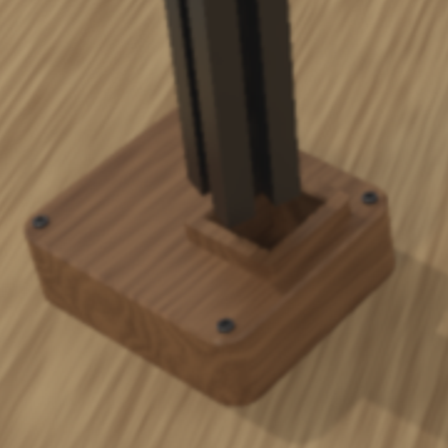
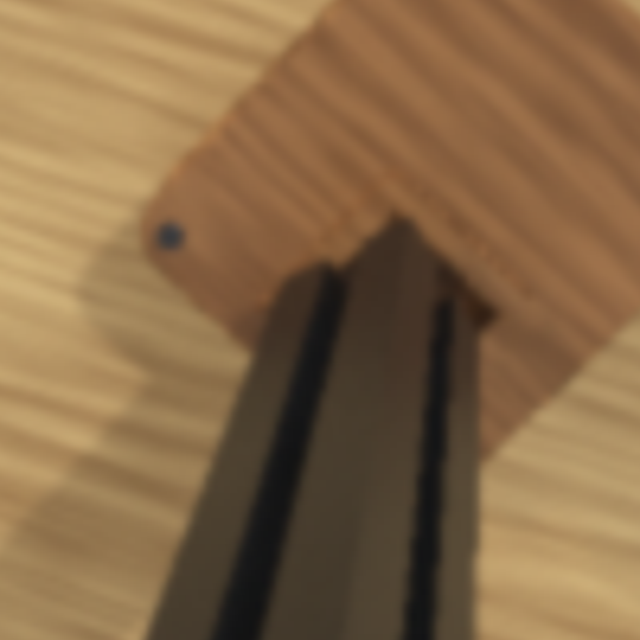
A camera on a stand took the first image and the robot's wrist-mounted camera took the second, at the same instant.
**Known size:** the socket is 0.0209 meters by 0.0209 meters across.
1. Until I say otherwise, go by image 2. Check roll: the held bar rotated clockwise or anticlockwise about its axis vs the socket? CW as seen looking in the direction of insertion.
Clockwise
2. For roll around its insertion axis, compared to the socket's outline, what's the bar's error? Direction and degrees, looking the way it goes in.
Clockwise 18°
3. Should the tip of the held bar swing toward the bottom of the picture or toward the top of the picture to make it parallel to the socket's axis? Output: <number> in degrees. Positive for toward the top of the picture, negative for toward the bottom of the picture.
-4
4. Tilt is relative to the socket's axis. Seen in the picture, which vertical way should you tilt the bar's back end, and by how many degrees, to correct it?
Up, 4°
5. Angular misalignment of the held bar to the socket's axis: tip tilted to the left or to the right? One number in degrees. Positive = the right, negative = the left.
5
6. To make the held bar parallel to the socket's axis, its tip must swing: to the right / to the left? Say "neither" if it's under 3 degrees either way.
Left
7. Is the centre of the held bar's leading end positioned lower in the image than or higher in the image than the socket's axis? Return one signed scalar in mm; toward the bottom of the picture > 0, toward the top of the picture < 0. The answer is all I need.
-4.0
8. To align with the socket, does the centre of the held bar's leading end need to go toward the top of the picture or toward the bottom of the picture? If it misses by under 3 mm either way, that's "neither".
Down
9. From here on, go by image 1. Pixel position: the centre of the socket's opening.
(266, 208)
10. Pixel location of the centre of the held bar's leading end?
(244, 186)
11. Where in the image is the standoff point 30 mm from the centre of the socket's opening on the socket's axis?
(249, 115)
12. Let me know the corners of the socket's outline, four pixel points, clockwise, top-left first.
(206, 216), (264, 169), (326, 200), (269, 249)
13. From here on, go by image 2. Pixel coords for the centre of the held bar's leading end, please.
(381, 310)
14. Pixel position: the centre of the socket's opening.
(397, 319)
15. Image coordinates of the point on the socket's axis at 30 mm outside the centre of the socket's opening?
(404, 383)
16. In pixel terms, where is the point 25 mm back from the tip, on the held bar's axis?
(368, 378)
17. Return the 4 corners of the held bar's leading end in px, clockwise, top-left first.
(281, 280), (411, 214), (480, 340), (352, 402)
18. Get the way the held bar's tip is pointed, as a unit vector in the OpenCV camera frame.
[0.10, -0.34, 0.94]
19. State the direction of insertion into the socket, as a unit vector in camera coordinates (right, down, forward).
[0.02, -0.27, 0.96]
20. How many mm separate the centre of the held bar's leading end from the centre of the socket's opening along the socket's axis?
10.2 mm
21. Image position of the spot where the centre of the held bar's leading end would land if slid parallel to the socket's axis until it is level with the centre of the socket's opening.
(379, 291)
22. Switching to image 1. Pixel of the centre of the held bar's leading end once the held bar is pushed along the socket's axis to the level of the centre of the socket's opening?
(250, 217)
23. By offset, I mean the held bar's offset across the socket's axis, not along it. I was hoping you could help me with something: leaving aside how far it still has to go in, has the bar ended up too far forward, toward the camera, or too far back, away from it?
forward
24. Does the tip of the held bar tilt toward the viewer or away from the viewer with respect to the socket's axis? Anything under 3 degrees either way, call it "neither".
Away
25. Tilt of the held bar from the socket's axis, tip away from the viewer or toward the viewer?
Away
